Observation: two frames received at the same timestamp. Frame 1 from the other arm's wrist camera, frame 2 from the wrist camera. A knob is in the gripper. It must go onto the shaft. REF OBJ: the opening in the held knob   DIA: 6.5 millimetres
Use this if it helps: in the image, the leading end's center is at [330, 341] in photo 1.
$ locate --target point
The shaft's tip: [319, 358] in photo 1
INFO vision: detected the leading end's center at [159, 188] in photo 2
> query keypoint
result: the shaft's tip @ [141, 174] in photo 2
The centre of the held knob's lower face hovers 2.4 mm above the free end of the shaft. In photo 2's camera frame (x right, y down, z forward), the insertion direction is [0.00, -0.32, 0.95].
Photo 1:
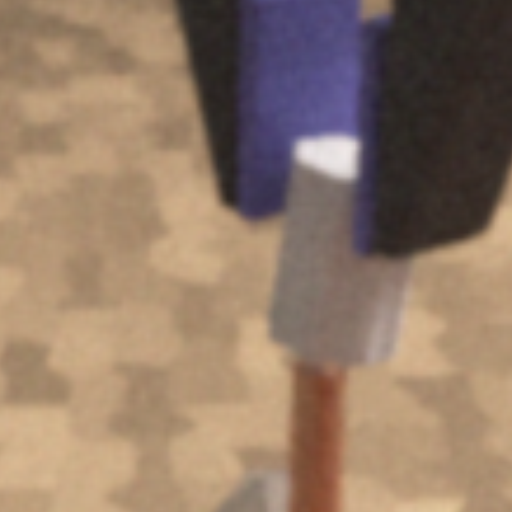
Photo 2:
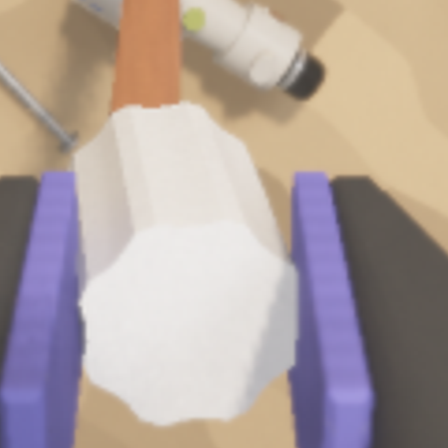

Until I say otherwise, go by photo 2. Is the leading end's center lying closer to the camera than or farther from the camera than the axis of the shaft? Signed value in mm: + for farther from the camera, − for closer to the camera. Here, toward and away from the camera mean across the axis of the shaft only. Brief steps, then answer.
Photo 2: leading end at [159, 188], shaft at [141, 174]
Photo 1: leading end at [330, 341], shaft at [319, 358]
Let g be the gap along the axis, d the offset away from photo 2's camera, and s the offset to the right in photo 2
s ≈ 1.5 mm
In photo 2 it looks 0.9 mm out along the axis: 0.47 g + 0.88 d - 0.01 s = 0.9
In photo 1 it looks 1.9 mm out along the axis: 0.94 g - 0.23 d - 0.24 s = 1.9
Solving: g = 2.4 mm, d = -0.2 mm
Final answer: -0.2
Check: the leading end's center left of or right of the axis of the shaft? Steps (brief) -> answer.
Leading end at [159, 188], shaft at [141, 174]
Gap along the axis ≈ 2.4 mm
Pushed straight on, it lands at [160, 173]
Its miss has a component of 19.1 px right
Scale that way ≈ 12.52 px/mm
Offset = 19.1 / 12.52 = 1.5 mm
Final answer: Right
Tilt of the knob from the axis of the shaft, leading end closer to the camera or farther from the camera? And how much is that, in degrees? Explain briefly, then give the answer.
If it were straight, the knob would be seen about 29° from end-on
It's seen about 25° from end-on
Its tail end leans 29 - 25 = 4° closer to the camera, so its leading end points farther from the camera
Final answer: 4 degrees farther
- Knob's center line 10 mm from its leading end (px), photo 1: [346, 255]
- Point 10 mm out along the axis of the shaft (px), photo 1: [322, 271]
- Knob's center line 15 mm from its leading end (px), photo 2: [182, 280]
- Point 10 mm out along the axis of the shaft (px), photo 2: [136, 239]
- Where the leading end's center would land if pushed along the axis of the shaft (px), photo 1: [330, 362]
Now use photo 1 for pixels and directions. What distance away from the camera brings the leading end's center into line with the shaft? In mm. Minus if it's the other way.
1.0
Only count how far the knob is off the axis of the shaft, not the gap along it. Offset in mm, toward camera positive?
1.0 mm
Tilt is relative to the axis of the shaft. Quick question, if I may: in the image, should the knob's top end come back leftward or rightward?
It should come back 8° leftward.
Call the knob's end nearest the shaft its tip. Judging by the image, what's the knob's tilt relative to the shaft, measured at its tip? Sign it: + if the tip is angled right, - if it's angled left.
-8°
